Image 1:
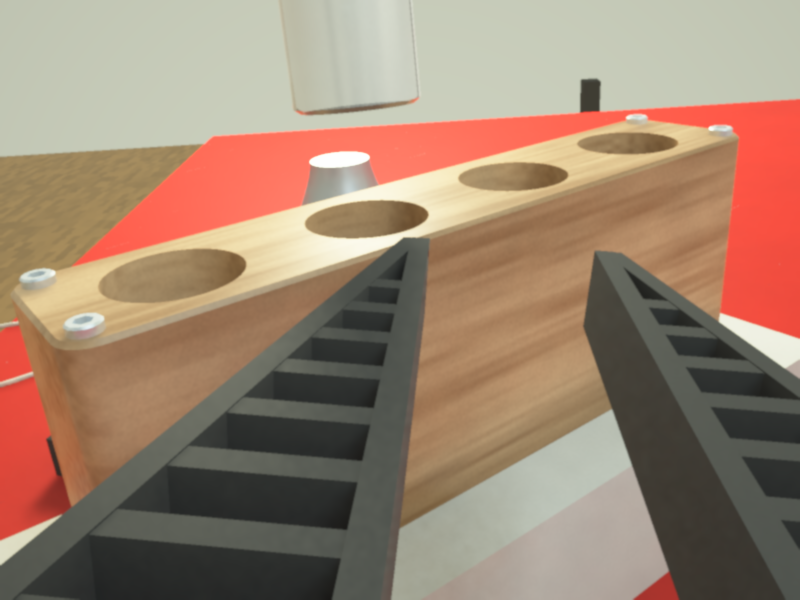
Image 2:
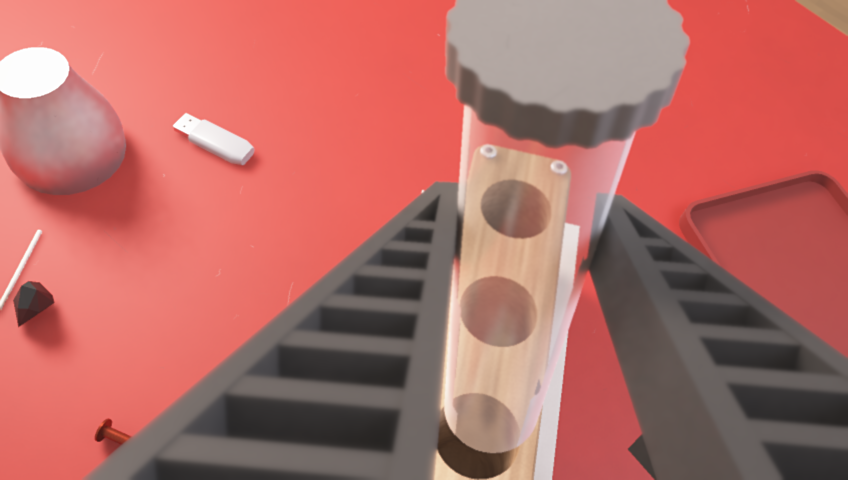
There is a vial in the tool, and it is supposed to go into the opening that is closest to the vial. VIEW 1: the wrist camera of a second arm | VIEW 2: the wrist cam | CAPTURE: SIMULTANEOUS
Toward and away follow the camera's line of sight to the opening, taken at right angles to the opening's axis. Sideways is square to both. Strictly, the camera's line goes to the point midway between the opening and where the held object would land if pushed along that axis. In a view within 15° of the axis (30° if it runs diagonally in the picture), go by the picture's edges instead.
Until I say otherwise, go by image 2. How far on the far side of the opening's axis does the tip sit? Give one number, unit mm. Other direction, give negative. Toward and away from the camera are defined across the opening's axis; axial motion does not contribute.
0.1

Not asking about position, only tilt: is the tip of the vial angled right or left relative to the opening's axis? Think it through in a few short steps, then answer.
Tip at [490, 408]
50 mm back along its center line: [508, 321]
If it were straight, that would be at [529, 333]
The difference has a component of 24.5 px left
At about 4.43 px/mm, that's 24.5 / 4.43 = 5.5 mm
Its upper end leans asin(5.5 / 50) = 6° that way, so its tip points right
Final answer: Right

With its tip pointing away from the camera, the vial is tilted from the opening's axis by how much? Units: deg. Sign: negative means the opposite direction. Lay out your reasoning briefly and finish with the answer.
If it were straight, the vial would be seen about 22° from end-on
It's seen about 23° from end-on
Its upper end leans 23 - 22 = 1° away from the camera, so its tip points towards the camera
Final answer: -1
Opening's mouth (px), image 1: [366, 217]
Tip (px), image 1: [357, 107]
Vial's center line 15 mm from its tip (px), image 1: [348, 32]
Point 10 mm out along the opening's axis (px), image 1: [362, 173]
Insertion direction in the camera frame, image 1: [0.07, 0.91, 0.40]
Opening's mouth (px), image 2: [477, 434]
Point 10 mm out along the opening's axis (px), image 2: [482, 424]
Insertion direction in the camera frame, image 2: [-0.10, 0.54, 0.84]
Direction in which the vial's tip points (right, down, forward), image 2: [0.00, 0.59, 0.81]
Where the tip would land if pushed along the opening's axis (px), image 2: [477, 434]
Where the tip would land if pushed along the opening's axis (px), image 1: [366, 217]
